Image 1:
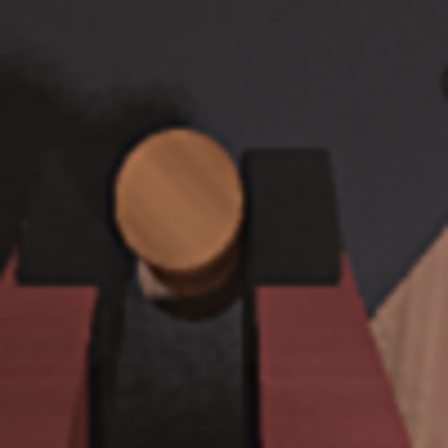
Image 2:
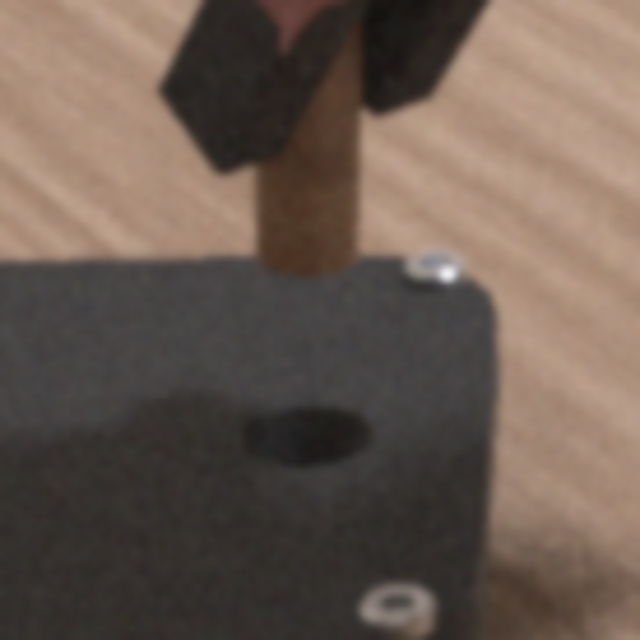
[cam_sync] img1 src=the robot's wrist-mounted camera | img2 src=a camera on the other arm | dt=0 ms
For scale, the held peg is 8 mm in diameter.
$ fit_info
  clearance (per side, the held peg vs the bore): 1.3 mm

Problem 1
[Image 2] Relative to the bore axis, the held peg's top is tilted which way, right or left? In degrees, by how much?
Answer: Right, 3°
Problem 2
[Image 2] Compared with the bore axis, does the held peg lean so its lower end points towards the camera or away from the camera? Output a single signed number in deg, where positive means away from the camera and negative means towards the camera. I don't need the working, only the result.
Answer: 4
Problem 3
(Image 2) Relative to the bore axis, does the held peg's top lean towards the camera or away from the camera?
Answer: Towards
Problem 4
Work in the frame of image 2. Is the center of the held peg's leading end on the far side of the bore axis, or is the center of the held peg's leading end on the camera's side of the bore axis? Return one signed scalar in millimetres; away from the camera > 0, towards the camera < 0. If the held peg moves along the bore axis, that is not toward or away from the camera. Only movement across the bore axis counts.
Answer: -1.2
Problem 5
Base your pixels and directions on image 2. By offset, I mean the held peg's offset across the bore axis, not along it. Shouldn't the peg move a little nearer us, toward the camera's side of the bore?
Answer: No
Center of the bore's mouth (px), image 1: (195, 255)
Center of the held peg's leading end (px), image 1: (190, 238)
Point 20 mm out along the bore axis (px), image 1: (190, 208)
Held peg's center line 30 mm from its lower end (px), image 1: (178, 198)
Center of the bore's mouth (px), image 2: (306, 436)
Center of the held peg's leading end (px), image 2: (307, 252)
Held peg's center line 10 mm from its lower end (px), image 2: (307, 132)
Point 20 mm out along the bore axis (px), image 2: (291, 199)
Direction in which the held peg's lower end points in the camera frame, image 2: [-0.02, 0.83, 0.56]
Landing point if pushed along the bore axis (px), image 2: (319, 442)
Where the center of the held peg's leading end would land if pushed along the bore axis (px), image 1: (194, 273)
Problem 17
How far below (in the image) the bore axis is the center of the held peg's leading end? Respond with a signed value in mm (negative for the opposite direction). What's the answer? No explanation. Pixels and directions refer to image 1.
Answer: 1.5
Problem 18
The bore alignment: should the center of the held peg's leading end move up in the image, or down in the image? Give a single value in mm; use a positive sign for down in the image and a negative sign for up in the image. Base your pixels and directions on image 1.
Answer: -1.5
